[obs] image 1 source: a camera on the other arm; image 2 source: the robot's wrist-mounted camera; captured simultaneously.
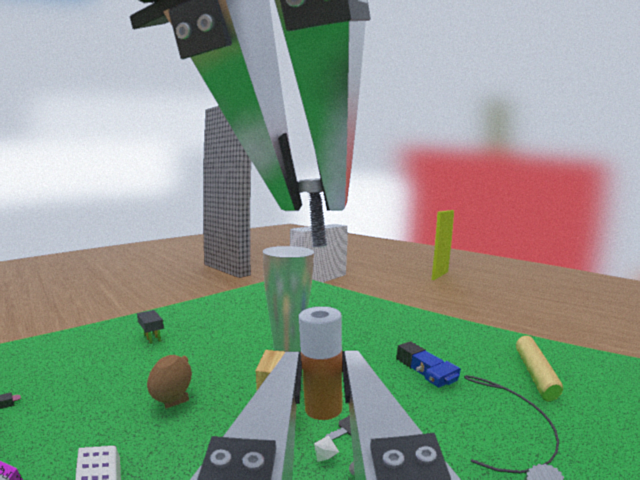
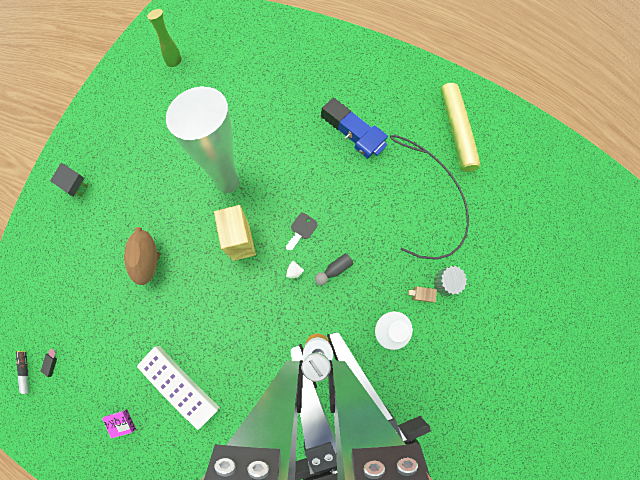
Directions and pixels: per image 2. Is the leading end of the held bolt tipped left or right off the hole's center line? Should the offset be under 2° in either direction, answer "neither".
right
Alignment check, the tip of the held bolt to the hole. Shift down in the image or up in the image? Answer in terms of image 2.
down
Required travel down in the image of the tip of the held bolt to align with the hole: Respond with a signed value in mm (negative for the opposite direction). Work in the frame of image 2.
2
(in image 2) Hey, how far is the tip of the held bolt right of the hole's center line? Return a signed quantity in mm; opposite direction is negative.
0
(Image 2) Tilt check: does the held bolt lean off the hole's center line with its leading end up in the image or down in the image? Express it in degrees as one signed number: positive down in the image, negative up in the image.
-1
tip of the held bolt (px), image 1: [319, 246]
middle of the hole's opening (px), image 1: [319, 314]
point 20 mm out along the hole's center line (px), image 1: [318, 264]
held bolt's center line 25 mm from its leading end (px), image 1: [313, 178]
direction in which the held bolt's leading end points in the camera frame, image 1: [0.09, 0.98, 0.18]
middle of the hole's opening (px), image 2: [317, 354]
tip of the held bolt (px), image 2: [318, 358]
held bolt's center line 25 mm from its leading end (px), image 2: [315, 368]
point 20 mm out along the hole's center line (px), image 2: [318, 360]
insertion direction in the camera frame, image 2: [-0.01, 0.19, 0.98]
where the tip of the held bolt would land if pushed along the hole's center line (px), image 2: [318, 350]
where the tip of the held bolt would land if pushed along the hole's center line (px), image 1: [322, 312]
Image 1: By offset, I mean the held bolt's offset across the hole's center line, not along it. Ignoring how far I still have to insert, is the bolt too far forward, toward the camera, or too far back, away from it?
It's too far back.
